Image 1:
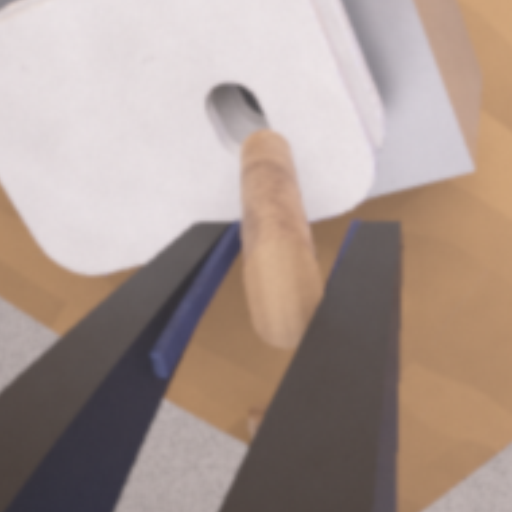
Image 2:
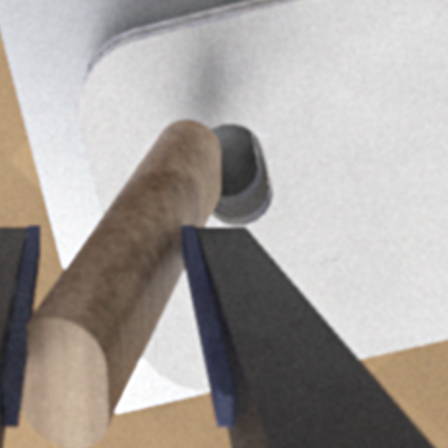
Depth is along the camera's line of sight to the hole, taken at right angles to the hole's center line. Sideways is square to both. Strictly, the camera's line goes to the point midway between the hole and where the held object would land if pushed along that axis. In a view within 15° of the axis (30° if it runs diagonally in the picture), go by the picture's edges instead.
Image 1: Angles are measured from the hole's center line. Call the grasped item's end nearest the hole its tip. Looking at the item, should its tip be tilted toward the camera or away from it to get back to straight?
toward
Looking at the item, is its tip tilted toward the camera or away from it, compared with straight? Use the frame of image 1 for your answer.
away
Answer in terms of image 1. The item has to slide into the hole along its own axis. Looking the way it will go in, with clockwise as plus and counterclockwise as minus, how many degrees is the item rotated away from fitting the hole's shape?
+14°
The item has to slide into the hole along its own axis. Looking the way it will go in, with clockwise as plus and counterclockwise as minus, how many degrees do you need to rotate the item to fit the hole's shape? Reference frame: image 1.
-14°
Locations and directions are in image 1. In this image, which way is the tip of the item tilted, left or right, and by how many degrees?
Left, 8 degrees
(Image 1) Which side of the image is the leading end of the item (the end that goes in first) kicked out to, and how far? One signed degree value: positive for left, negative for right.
8°
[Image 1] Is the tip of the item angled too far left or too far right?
Too far left
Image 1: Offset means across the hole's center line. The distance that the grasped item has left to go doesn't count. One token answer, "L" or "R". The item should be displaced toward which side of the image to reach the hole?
L
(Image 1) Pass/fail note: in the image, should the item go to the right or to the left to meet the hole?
To the left
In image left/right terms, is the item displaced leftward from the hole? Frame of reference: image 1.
No
